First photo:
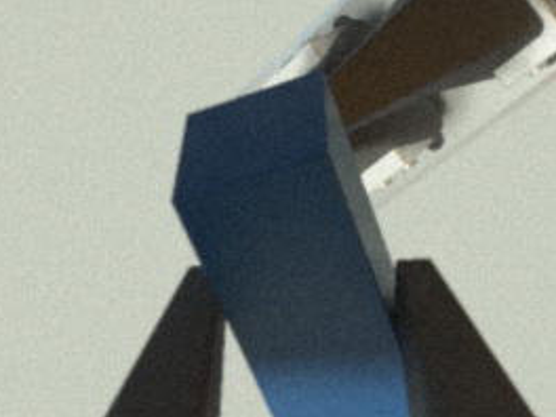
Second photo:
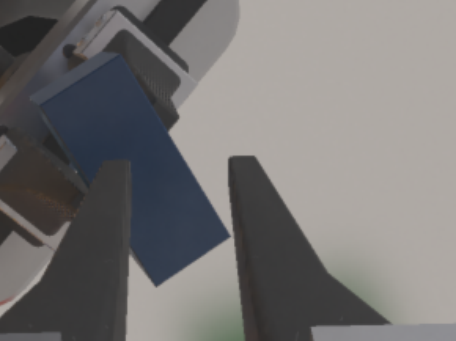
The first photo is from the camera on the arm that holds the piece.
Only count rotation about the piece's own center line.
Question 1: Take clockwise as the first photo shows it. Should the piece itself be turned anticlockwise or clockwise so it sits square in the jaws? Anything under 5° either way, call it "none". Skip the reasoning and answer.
Clockwise
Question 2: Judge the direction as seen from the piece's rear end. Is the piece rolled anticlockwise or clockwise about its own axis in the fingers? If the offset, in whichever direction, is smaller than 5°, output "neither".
Anticlockwise
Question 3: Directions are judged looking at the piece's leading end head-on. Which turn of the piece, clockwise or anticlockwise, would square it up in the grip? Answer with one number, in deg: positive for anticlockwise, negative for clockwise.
17.3
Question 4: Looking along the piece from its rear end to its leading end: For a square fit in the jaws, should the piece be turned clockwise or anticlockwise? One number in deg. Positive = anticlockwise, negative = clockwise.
-17.3
